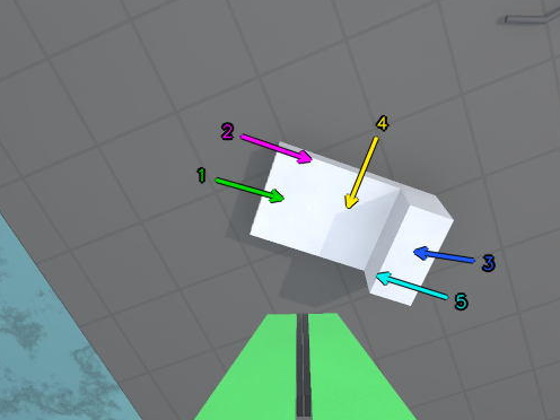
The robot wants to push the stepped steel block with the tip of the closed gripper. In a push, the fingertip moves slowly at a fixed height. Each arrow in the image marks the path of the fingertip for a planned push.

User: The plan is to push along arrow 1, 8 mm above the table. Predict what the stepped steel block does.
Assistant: It slides along with almost no turn.
